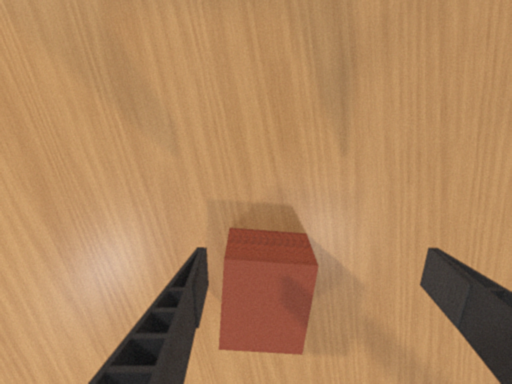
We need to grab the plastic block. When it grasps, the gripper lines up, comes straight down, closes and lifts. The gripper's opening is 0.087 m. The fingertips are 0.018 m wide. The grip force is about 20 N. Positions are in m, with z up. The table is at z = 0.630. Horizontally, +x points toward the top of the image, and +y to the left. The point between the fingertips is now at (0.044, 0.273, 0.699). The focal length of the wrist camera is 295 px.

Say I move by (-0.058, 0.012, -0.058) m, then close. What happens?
It's held firmly, and lifts cleanly.

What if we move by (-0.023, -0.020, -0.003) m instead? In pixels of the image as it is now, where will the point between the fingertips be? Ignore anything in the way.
(356, 307)
